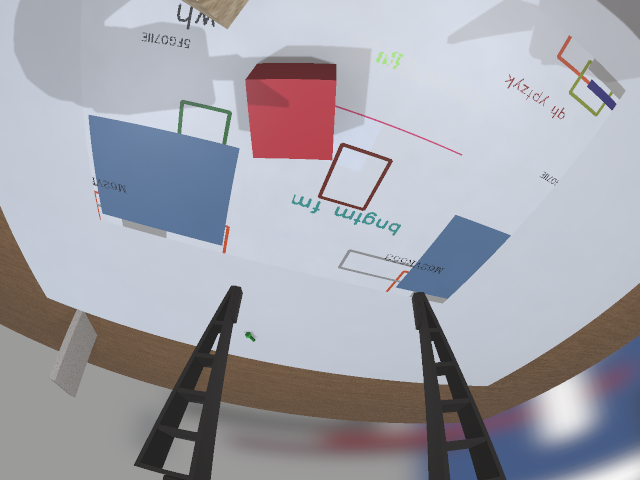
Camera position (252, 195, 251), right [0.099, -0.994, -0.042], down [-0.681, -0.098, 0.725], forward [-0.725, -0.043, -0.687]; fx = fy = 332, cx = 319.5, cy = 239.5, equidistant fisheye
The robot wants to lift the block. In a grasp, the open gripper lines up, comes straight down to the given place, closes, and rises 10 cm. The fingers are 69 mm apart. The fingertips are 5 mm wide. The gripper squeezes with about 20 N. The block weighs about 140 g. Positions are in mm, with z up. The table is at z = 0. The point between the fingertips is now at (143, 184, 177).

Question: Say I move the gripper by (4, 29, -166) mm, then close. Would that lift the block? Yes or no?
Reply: Yes

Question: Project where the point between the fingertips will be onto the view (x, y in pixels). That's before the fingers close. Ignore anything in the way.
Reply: (296, 103)

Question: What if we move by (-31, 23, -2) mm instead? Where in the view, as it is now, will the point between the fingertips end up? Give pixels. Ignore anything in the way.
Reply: (271, 320)

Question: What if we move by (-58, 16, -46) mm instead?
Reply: (293, 280)

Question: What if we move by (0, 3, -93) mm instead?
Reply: (326, 162)

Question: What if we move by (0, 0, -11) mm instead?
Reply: (327, 272)

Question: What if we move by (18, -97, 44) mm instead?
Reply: (582, 371)

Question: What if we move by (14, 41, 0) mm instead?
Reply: (221, 261)

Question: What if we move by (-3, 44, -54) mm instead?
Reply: (245, 200)

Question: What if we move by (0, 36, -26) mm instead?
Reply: (249, 236)
